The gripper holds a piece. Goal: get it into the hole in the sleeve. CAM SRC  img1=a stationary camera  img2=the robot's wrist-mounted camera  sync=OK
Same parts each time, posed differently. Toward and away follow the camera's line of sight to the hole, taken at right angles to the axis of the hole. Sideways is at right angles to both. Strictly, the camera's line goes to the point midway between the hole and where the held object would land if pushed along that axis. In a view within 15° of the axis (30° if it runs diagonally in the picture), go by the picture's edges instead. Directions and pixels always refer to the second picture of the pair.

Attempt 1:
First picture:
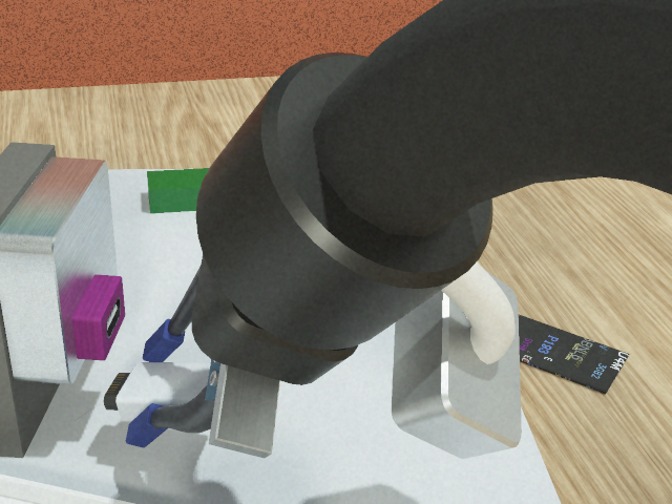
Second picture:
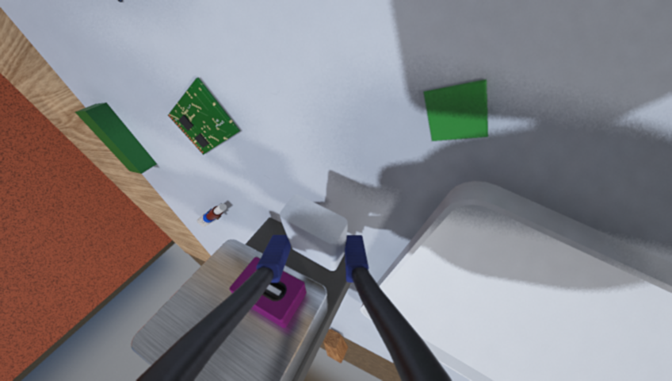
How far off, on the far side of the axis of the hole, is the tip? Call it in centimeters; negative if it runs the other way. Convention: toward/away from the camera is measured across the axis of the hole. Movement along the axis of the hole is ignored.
+0.69
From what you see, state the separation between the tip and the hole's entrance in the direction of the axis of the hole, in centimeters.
0.16 cm

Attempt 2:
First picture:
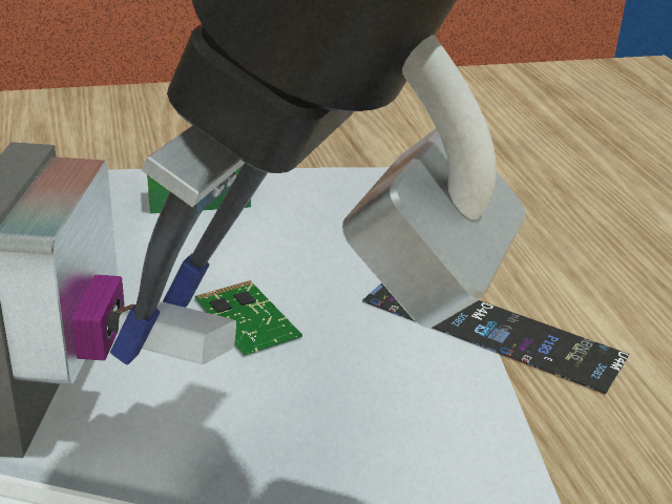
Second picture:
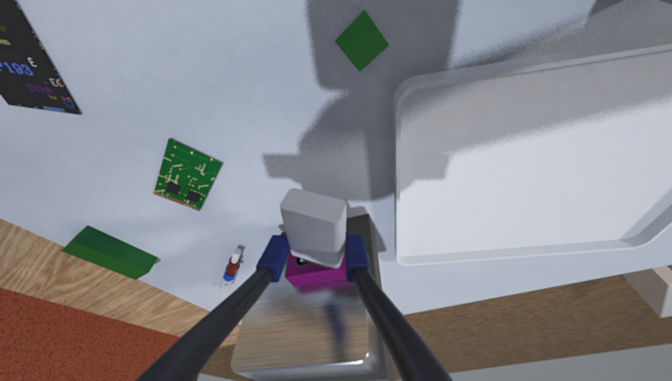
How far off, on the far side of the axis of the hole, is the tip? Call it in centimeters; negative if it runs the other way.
-0.85
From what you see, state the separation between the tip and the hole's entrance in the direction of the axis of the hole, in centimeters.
0.54 cm

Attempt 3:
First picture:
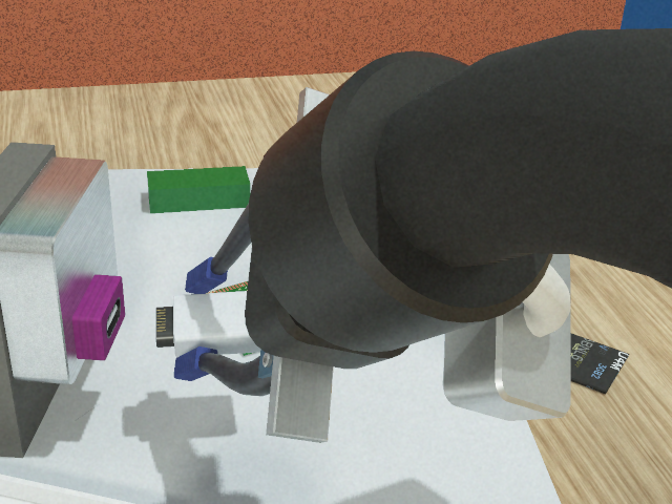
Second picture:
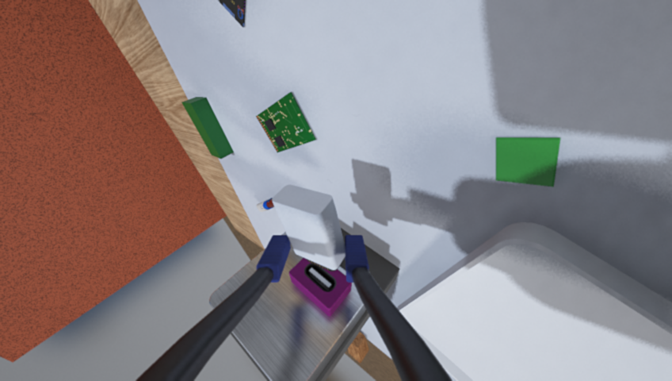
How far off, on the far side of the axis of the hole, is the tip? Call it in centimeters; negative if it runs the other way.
+0.02
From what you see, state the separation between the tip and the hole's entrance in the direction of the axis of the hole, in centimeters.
1.83 cm

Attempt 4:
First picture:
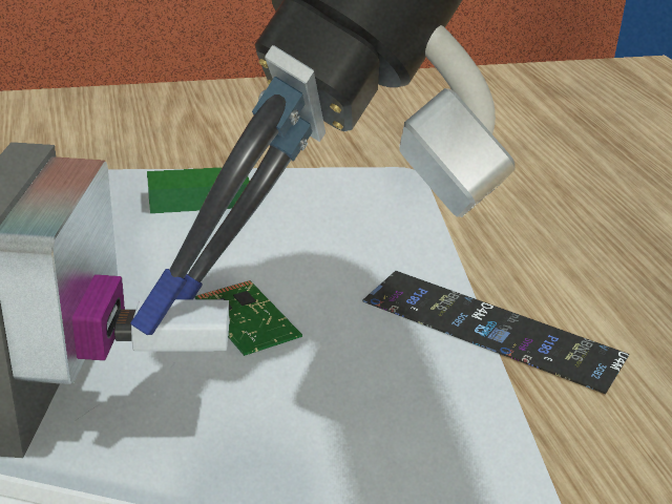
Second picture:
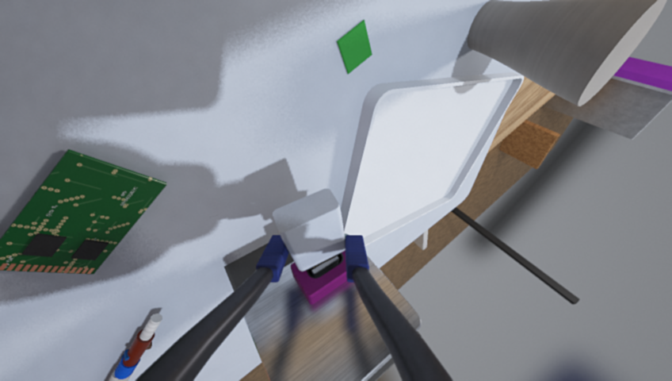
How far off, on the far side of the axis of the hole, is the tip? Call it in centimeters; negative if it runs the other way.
+0.32
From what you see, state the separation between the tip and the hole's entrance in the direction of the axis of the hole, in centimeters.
0.16 cm

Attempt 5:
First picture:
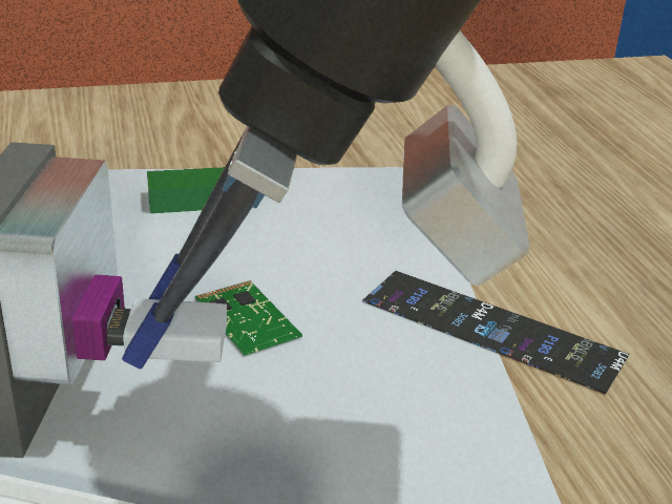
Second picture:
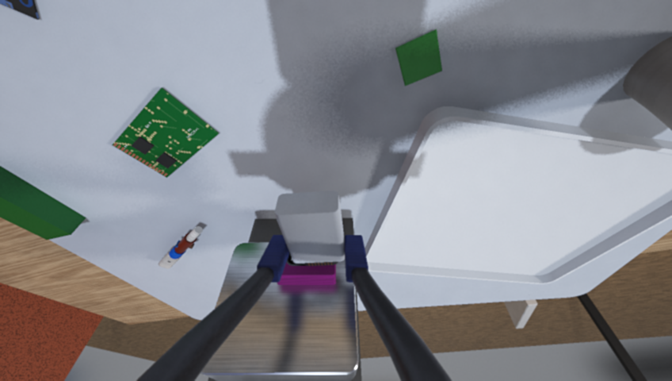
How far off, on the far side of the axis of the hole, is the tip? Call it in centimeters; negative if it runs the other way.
-0.39
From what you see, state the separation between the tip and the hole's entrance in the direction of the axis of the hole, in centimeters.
0.16 cm

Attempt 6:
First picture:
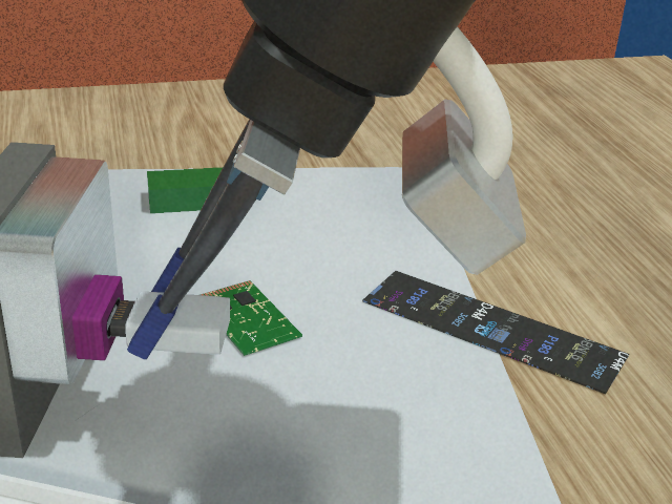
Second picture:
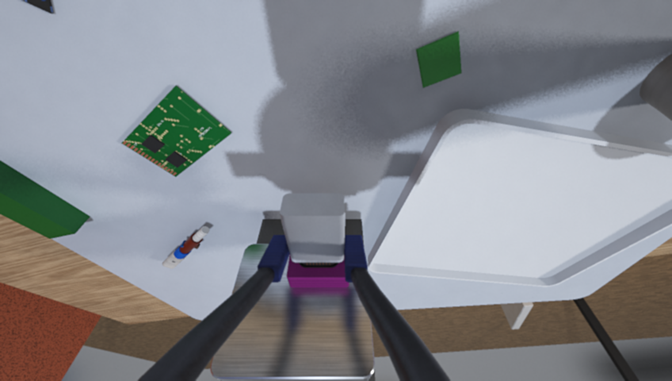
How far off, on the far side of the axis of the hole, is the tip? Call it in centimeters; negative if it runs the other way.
0.00
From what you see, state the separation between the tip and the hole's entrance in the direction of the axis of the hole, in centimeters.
0.11 cm
